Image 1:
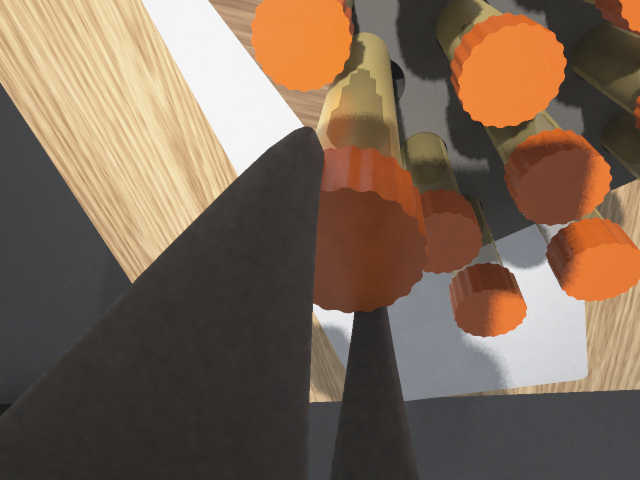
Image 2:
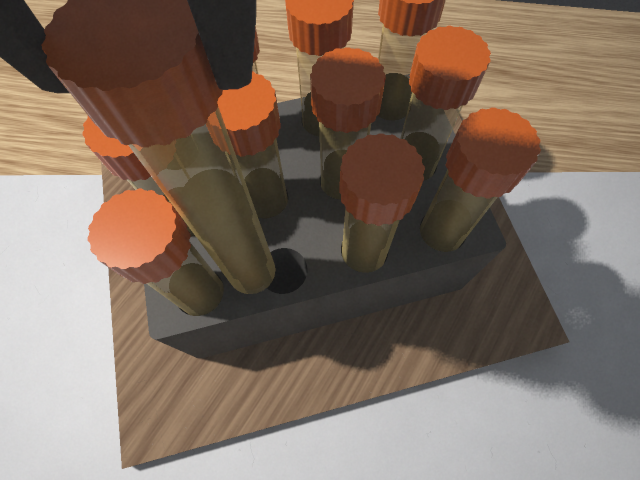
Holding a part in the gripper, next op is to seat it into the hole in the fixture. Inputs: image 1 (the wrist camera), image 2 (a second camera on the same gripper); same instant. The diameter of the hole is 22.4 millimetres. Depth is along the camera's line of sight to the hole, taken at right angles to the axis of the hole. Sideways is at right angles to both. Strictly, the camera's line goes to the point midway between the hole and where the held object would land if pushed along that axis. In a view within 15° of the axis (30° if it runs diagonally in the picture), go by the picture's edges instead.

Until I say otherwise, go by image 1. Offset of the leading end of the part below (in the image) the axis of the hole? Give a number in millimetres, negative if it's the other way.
-11.4
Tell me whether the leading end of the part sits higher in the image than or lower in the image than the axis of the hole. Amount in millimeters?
11.4 mm higher
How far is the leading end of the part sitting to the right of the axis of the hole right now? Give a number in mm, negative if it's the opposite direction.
-7.3
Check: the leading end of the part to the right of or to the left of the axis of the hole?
left
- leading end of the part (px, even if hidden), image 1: (363, 60)
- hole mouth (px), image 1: (379, 85)
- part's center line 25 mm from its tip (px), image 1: (362, 78)
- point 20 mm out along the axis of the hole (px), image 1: (379, 100)
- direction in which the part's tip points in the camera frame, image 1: [0.10, -0.60, 0.80]
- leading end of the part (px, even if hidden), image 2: (252, 271)
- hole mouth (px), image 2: (283, 270)
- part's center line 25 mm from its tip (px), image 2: (241, 251)
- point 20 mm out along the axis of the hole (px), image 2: (278, 255)
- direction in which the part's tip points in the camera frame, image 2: [0.02, 0.39, 0.92]
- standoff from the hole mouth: 6.1 mm
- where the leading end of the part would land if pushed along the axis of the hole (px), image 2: (254, 275)
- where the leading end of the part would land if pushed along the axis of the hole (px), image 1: (363, 56)
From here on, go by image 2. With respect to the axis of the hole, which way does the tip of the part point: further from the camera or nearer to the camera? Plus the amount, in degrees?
0°
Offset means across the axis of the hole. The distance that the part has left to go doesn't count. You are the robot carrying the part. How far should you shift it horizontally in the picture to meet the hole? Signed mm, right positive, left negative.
+13.2 mm
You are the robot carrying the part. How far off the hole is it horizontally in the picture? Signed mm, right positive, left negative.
-13.2 mm
